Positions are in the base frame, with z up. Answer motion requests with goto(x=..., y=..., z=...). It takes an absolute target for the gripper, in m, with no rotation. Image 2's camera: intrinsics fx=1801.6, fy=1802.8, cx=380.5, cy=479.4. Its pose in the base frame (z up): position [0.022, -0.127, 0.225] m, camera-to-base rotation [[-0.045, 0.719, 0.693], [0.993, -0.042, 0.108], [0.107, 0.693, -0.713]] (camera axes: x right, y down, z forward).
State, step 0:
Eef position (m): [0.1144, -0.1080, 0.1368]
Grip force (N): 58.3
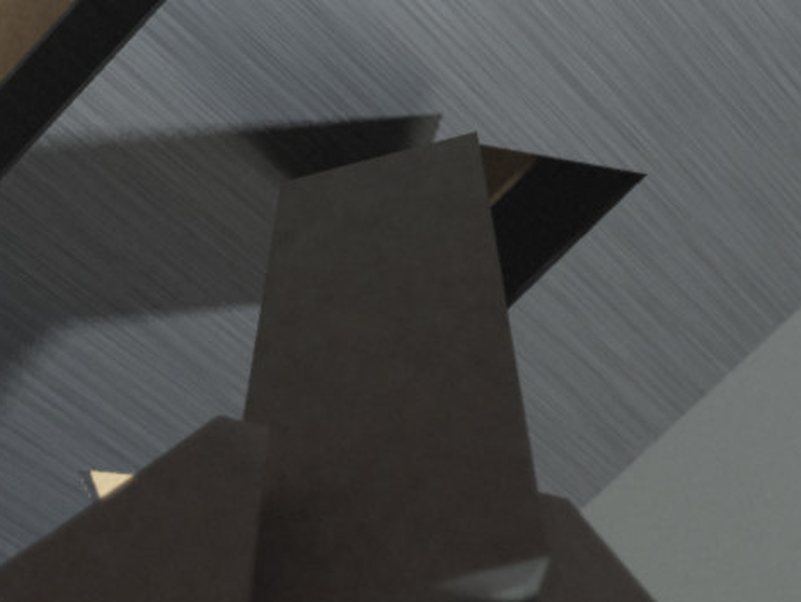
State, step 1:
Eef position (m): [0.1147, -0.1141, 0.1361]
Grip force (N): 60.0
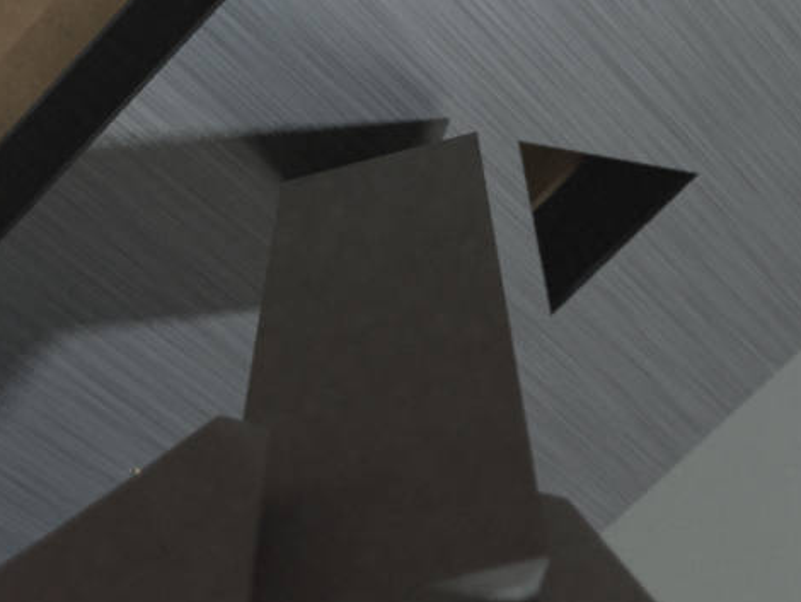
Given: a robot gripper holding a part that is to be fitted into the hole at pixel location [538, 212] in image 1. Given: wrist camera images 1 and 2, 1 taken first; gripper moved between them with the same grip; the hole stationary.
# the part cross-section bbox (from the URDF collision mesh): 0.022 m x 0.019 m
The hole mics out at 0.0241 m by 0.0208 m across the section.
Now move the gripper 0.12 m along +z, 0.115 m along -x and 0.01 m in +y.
goto(x=-0.0003, y=-0.1041, z=0.2561)
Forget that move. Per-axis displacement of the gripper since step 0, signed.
[0.0003, -0.0061, -0.0007]
